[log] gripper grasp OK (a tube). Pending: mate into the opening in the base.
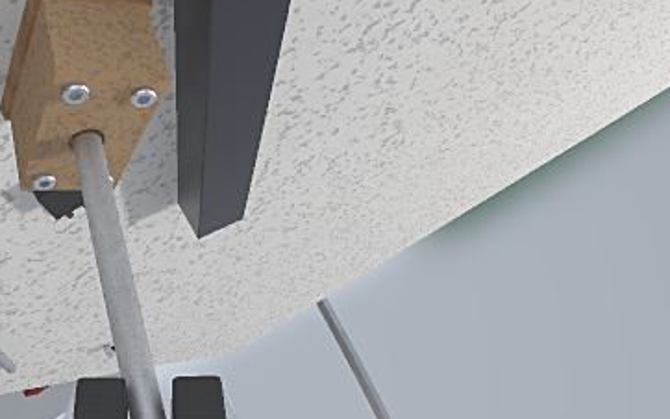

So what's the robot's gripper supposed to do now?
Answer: It's lined up and straight, so guide it straight in.
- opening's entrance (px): x=86, y=141
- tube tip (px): x=86, y=142
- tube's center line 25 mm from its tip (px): x=104, y=222
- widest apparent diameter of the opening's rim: 36 px
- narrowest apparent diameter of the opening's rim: 22 px
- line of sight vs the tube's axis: 52 degrees
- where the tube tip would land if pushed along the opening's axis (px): x=86, y=141
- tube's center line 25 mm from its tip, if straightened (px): x=104, y=223
